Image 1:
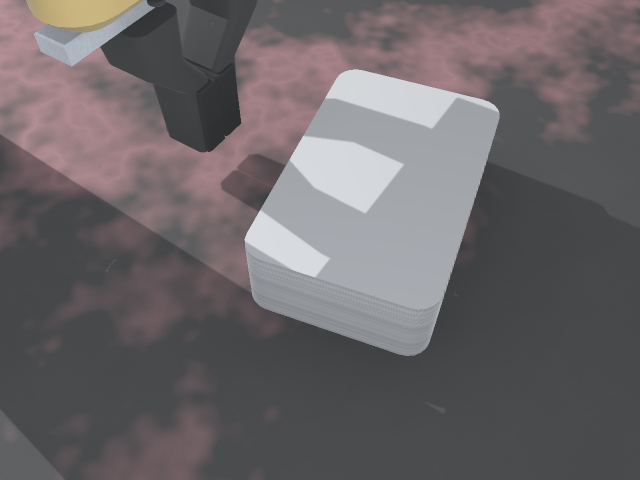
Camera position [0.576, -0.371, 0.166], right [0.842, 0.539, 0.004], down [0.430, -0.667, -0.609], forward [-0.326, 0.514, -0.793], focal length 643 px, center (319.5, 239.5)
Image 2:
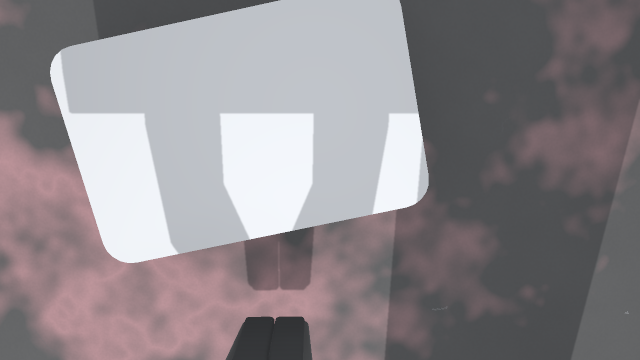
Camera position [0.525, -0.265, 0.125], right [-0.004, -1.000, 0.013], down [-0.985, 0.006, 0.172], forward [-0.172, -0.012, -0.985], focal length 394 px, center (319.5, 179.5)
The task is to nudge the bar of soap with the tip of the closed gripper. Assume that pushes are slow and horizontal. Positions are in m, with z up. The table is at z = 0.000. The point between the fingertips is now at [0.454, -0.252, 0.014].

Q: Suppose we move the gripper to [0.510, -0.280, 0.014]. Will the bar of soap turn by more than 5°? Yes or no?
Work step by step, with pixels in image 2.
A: The push goes from [275, 345] to [368, 163].
In image 2, it goes mostly up.
The center of mass is at [252, 127].
The push's line passes right of the center of mass.
Pushing up, right of the center of mass, turns it counterclockwise.
Answer: Yes

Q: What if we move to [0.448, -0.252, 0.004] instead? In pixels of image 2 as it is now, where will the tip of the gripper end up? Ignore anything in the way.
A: [278, 343]

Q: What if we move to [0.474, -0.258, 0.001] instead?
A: [295, 267]

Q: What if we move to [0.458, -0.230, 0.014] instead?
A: [204, 334]

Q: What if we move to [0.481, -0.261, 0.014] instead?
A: [302, 261]
